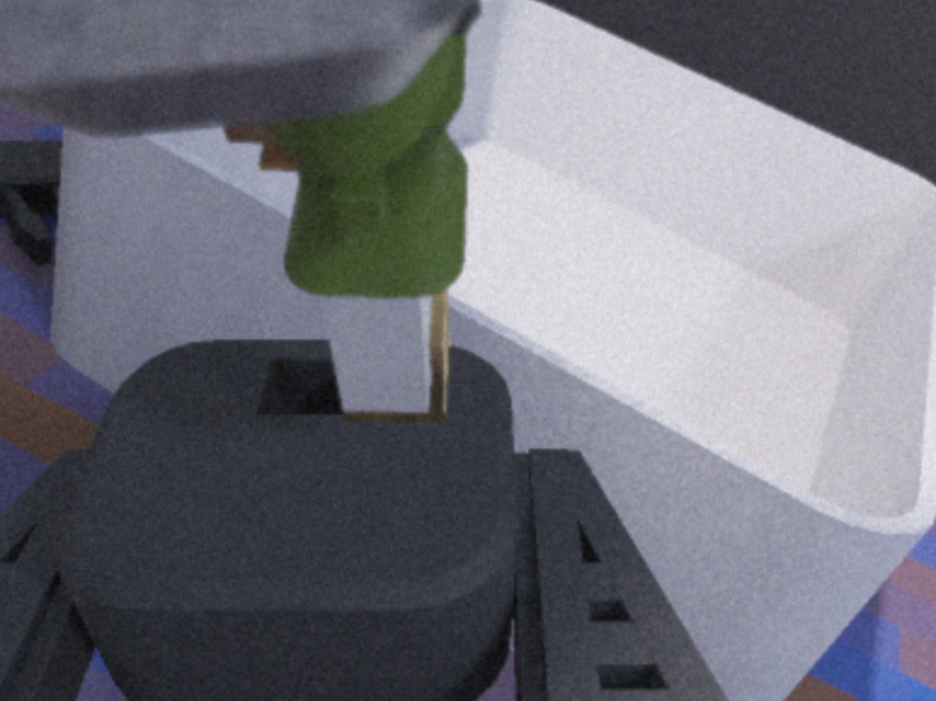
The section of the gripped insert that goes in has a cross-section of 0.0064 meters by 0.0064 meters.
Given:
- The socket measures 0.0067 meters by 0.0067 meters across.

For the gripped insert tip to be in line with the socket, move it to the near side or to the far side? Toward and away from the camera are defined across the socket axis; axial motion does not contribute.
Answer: far side

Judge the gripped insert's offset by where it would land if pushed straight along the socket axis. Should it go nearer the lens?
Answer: No

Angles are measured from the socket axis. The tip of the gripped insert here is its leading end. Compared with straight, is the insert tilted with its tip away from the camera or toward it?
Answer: It's tilted with its tip away from the camera.

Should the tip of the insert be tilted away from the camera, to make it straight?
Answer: No

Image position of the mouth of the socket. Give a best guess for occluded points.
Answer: (307, 385)

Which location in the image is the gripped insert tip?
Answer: (398, 382)

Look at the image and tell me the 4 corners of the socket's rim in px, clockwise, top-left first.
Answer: (272, 358), (352, 358), (344, 414), (258, 414)

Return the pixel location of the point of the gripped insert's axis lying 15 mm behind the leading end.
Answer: (380, 216)

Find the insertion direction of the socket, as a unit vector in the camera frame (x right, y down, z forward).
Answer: [0.00, 0.75, 0.66]

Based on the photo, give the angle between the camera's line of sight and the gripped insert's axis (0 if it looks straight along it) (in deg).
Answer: 35

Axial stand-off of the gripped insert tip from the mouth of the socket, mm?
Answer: 10.1 mm

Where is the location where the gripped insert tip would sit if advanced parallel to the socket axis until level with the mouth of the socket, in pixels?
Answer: (405, 485)
